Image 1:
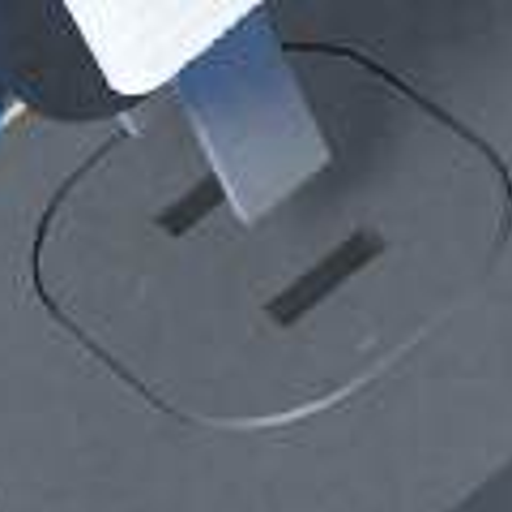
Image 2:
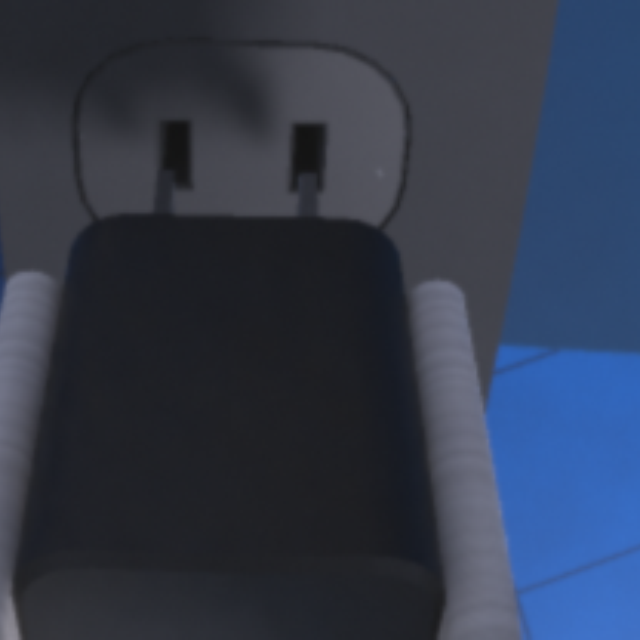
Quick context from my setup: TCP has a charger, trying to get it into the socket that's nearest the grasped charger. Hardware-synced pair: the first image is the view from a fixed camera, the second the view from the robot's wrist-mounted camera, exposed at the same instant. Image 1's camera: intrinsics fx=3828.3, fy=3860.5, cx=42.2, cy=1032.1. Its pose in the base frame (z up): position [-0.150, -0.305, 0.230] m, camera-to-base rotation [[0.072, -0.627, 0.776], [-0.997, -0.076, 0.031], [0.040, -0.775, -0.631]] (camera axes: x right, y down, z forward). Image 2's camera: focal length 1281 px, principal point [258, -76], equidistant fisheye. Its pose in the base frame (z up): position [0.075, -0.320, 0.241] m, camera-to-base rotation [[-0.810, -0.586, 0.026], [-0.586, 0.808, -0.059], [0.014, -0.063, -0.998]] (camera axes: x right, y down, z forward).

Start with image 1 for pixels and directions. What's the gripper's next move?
It's lined up and straight, so guide it straight in.
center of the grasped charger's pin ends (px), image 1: [228, 147]
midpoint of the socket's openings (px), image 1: [265, 228]
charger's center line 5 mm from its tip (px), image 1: [200, 88]
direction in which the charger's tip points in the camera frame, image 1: [0.38, 0.53, 0.75]
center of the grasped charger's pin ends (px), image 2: [236, 197]
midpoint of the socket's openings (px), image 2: [240, 156]
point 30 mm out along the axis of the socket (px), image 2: [237, 383]
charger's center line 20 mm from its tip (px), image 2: [233, 350]
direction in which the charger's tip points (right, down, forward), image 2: [0.00, -0.43, 0.90]
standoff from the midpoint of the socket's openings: 6.6 mm
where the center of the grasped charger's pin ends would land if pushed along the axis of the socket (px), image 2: [237, 154]
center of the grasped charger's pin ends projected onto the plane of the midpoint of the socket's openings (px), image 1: [265, 223]
